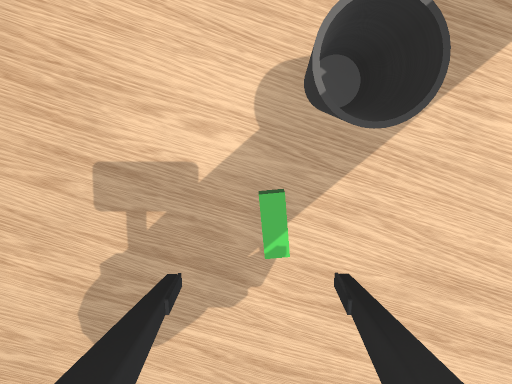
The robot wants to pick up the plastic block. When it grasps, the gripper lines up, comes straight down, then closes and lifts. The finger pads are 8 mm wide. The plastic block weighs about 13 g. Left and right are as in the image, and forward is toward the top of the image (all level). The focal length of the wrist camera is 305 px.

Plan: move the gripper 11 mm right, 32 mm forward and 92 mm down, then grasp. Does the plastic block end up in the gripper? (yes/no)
no

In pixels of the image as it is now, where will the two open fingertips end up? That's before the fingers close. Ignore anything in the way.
[220, 186] and [321, 185]

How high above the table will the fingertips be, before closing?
4 mm

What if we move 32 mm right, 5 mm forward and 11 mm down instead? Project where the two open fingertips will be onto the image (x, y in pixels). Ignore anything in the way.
[242, 261] and [385, 260]

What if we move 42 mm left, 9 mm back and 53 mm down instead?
[142, 253] and [256, 252]

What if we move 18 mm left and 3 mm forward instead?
[148, 274] and [300, 274]

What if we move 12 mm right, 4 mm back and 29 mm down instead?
[211, 261] and [340, 261]
